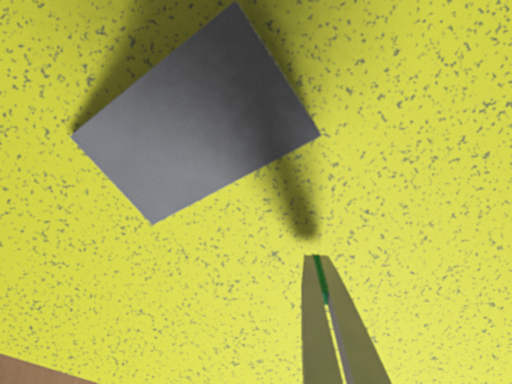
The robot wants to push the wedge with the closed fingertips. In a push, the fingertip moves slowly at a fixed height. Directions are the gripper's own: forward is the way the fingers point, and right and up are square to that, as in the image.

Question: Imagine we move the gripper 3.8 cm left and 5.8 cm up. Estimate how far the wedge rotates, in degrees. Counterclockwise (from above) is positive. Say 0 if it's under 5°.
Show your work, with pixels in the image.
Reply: The push goes from (315, 259) to (235, 144).
In the image, it goes mostly up.
The center of mass is at (210, 115).
The push's line passes through the center of mass.
Pushing up, through the center of mass, slides it with almost no turn.
Answer: 0

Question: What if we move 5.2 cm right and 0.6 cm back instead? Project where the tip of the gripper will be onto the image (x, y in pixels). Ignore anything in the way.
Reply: (427, 268)

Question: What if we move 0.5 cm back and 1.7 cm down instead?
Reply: (313, 294)
